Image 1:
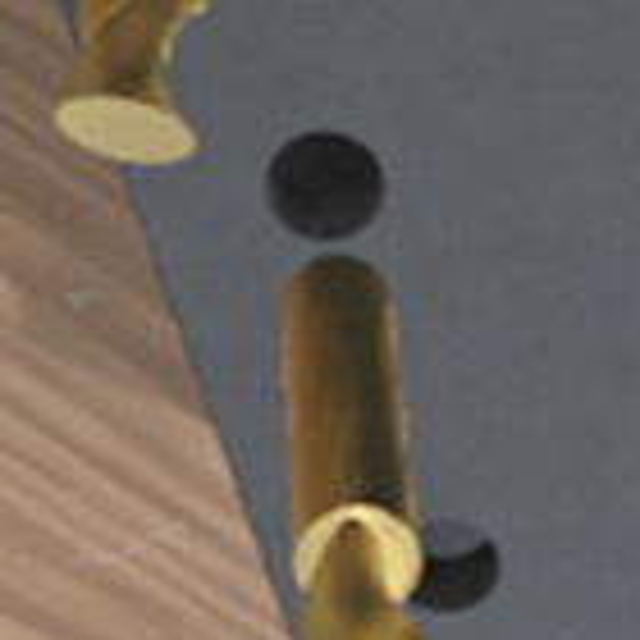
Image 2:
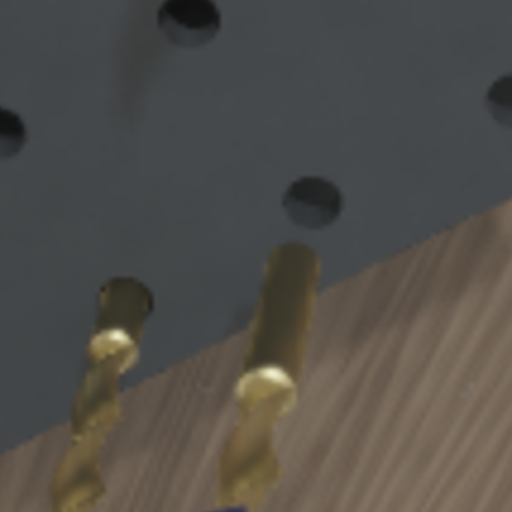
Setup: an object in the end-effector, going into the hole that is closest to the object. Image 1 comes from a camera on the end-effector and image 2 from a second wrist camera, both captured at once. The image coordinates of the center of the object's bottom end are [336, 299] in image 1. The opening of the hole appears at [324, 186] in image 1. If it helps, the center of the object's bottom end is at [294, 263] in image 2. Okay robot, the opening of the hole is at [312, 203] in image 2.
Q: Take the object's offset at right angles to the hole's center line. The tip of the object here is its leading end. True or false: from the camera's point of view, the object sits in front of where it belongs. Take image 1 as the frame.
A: True

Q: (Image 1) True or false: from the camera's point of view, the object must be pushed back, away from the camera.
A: True

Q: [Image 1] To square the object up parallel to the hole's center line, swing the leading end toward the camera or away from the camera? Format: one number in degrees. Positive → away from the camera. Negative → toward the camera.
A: -3

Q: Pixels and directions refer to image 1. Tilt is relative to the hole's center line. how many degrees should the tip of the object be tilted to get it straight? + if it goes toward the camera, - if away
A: +3°

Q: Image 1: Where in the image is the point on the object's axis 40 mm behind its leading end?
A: [363, 632]

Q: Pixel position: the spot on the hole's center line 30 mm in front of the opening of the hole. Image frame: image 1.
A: [319, 413]

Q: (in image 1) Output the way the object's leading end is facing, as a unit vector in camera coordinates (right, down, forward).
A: [-0.08, -0.61, 0.79]

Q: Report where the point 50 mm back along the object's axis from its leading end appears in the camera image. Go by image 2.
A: [248, 483]

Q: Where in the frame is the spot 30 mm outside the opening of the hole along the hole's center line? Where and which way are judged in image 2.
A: [306, 310]

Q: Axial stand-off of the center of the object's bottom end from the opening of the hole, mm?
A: 19 mm

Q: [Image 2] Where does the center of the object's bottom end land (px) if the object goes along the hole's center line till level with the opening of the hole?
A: [299, 199]

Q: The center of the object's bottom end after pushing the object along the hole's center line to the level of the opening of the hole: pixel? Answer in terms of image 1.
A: [338, 164]

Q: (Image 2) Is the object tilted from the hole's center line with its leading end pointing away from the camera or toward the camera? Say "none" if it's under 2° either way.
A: none

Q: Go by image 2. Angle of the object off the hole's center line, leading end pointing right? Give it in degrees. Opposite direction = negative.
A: 3

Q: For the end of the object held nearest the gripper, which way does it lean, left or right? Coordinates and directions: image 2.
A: left
